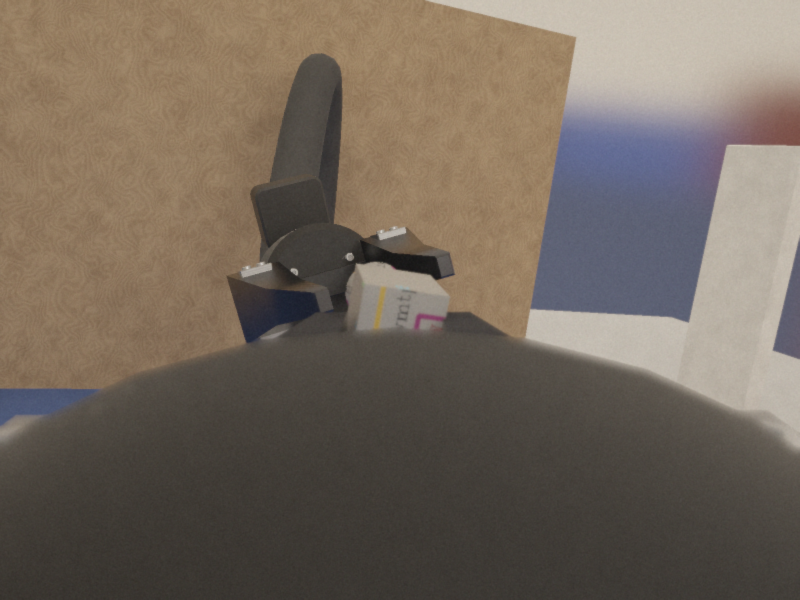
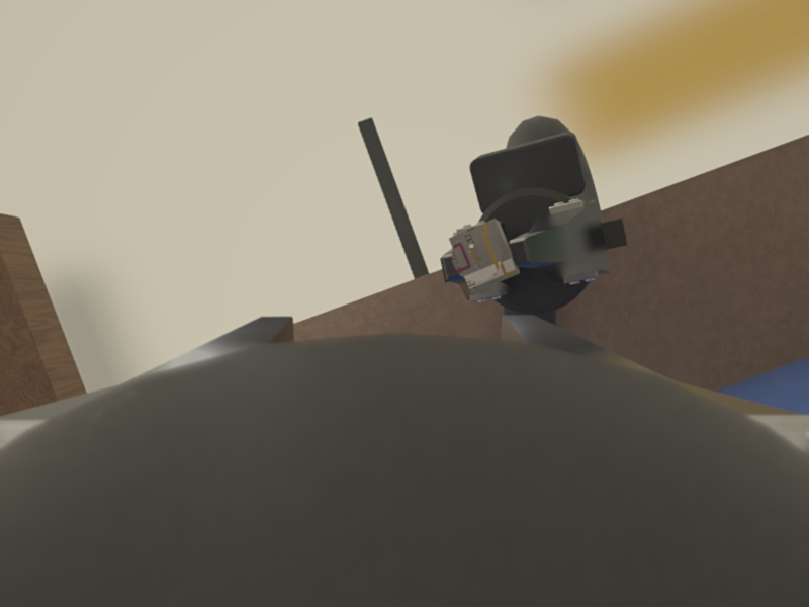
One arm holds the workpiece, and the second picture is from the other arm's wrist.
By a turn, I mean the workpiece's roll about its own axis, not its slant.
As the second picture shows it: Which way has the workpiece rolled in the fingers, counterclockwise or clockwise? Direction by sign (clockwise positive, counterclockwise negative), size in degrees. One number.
-11
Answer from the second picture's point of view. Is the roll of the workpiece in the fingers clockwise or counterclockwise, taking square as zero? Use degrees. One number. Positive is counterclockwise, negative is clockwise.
11
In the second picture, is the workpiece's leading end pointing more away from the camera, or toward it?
Toward
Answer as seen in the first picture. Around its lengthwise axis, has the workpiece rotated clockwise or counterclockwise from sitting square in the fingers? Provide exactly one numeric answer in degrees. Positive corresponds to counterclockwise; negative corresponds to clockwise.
-11
